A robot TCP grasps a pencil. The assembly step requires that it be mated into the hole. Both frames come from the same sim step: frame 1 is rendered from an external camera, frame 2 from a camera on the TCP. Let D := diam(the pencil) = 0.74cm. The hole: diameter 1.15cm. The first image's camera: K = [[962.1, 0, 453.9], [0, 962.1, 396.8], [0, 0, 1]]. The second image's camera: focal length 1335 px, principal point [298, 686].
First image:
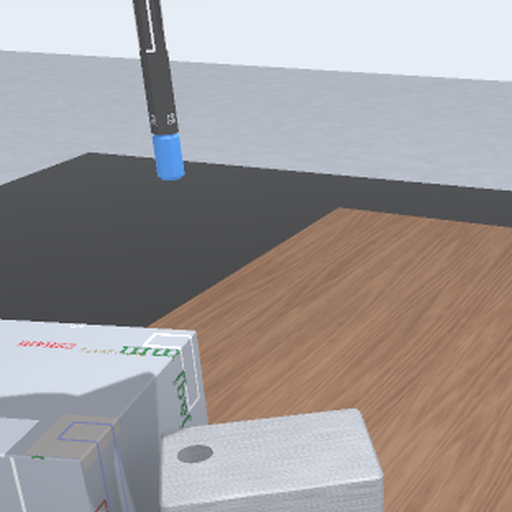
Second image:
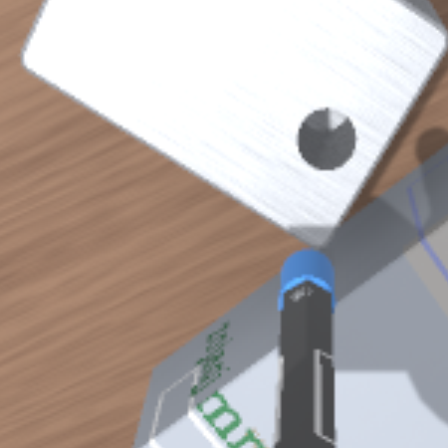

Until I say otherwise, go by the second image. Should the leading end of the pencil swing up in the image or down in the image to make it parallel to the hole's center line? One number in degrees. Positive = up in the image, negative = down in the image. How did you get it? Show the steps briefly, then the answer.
Leading end at [307, 273]
50 mm back along its center line: [304, 431]
If it were straight, that would be at [309, 415]
The difference has a component of 16.4 px down in the image
At about 8.8 px/mm, that's 16.4 / 8.8 = 1.9 mm
Its rear end leans asin(1.9 / 50) = 2° that way, so its leading end points up in the image
Answer: -2

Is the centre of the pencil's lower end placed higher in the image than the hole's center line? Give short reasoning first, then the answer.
Leading end at [307, 273], hole at [326, 139]
Gap along the axis ≈ 90.0 mm
Pushed straight in, it lands at [306, 133]
Its miss has a component of 6.3 px up in the image
Scale that way ≈ 5.47 px/mm
Offset = 6.3 / 5.47 = 1.2 mm
Answer: Yes

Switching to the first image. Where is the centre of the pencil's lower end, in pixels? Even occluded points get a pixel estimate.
[171, 178]

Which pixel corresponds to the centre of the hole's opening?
[195, 453]

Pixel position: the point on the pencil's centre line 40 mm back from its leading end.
[150, 27]

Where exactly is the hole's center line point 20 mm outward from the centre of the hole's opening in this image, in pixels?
[187, 399]

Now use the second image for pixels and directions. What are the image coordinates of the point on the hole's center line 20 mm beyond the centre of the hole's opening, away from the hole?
[328, 163]

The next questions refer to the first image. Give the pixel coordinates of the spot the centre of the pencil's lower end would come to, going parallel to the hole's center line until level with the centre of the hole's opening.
[207, 450]
